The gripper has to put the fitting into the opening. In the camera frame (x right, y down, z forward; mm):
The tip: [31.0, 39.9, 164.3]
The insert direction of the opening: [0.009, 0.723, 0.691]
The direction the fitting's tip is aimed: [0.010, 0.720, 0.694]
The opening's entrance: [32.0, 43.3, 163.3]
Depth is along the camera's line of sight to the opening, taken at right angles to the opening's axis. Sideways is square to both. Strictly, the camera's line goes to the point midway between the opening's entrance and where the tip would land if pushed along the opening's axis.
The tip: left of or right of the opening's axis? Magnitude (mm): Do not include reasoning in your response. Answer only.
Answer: Left, 2 mm
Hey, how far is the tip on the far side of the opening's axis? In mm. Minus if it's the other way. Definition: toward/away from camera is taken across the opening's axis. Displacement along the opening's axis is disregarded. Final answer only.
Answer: 3
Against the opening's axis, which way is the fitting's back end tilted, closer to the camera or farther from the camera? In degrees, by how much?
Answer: 0 degrees
